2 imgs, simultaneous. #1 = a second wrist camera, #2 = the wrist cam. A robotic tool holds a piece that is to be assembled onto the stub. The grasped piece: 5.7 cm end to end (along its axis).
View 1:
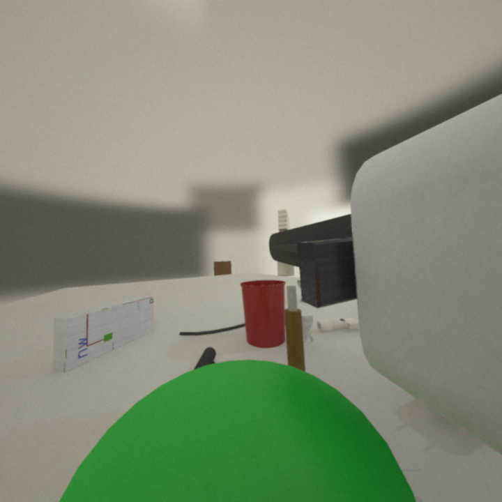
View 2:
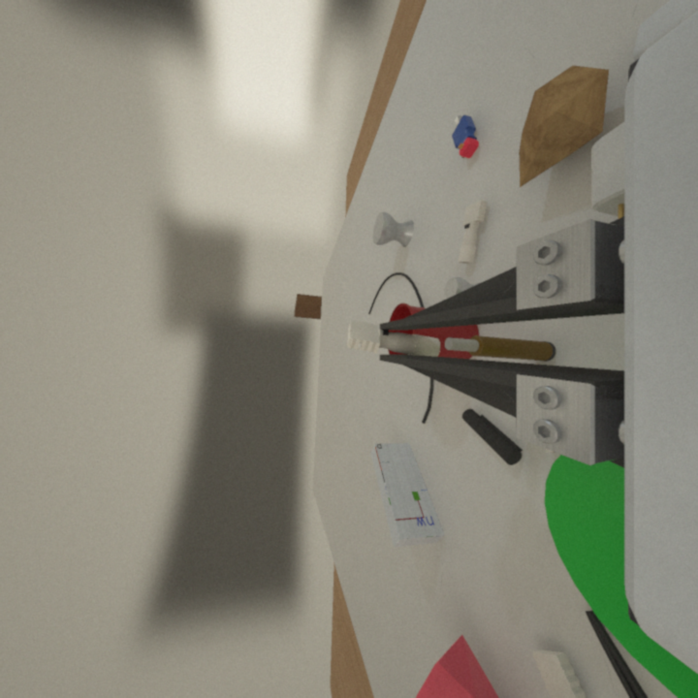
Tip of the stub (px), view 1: [291, 286]
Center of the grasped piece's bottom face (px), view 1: [285, 275]
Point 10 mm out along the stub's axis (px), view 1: [290, 274]
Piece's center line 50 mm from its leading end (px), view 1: [284, 221]
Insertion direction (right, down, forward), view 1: [0.05, 1.00, -0.08]
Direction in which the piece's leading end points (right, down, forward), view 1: [-0.02, 0.97, -0.25]
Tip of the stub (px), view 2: [448, 343]
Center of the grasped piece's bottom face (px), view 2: [435, 349]
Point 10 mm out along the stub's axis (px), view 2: [435, 342]
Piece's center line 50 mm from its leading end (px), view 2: [360, 335]
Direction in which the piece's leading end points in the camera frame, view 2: [0.98, 0.19, 0.07]
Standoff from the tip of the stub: 9.6 mm
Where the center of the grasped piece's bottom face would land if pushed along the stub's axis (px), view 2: [448, 350]
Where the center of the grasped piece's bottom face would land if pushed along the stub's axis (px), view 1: [286, 286]
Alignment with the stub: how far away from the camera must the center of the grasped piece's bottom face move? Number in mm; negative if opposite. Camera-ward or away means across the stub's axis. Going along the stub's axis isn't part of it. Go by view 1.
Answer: 2.2
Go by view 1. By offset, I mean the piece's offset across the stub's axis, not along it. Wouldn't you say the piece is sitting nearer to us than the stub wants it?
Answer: Yes
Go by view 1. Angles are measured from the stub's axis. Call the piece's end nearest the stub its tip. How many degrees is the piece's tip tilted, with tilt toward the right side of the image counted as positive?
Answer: -1.7°
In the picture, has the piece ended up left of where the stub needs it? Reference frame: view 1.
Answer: Yes
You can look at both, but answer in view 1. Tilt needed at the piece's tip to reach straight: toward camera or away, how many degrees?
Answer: Away, 10.8°
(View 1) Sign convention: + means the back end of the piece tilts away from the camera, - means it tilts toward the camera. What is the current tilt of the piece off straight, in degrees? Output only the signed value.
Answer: +10.8
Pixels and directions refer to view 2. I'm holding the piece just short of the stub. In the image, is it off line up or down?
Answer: down
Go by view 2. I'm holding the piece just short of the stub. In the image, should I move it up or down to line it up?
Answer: up
